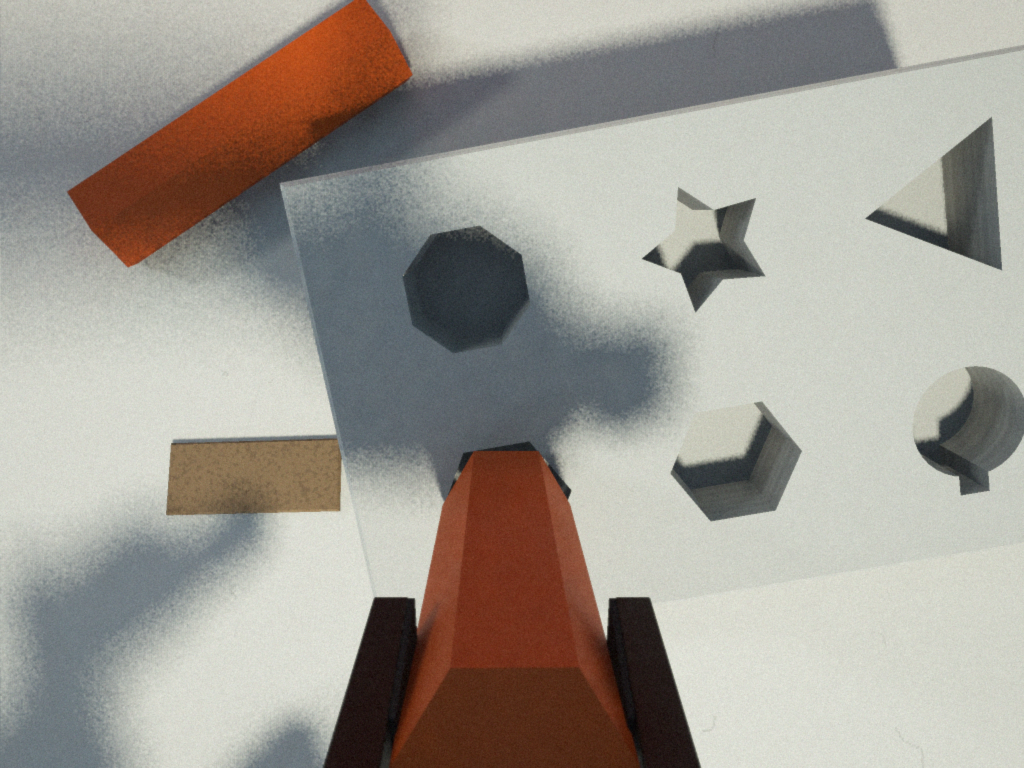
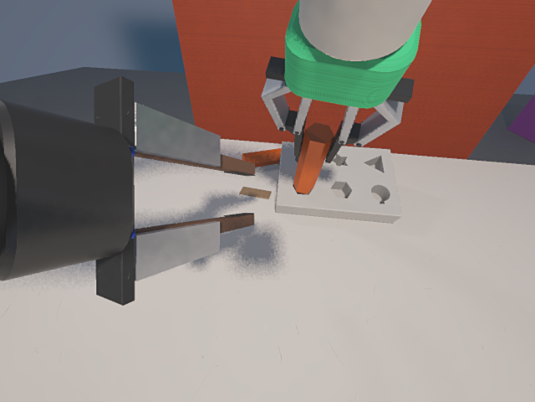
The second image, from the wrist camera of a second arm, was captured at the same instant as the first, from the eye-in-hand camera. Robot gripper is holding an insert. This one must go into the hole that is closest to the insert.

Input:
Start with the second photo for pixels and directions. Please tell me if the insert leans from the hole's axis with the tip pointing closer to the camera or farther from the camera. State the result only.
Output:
Closer

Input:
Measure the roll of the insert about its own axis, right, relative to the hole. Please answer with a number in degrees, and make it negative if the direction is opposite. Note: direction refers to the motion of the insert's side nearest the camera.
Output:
-10.2

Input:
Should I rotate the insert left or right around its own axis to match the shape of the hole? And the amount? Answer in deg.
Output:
Right, 10.2°

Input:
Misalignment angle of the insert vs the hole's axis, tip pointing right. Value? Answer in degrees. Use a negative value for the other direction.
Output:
-0.9

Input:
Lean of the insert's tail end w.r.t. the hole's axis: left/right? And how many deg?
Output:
Right, 0.9°

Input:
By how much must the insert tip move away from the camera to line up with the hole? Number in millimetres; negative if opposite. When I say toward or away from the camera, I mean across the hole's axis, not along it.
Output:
0

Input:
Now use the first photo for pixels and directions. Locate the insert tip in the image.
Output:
(506,504)

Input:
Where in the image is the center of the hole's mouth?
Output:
(506,501)

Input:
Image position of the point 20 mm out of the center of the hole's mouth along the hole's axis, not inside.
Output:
(506,531)

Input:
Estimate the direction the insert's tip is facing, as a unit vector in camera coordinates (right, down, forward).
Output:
[-0.02, -0.17, 0.99]

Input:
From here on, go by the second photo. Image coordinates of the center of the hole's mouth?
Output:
(303,186)

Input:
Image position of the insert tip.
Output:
(303,185)

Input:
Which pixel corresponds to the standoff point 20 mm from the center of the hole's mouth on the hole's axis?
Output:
(305,179)

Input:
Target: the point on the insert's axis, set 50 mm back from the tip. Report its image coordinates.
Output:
(309,164)

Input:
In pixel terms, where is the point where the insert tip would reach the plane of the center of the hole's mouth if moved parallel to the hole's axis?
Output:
(303,186)

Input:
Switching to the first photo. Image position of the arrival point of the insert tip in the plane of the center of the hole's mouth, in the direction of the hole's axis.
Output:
(506,501)

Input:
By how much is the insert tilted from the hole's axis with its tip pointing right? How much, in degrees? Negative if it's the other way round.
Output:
-0.9
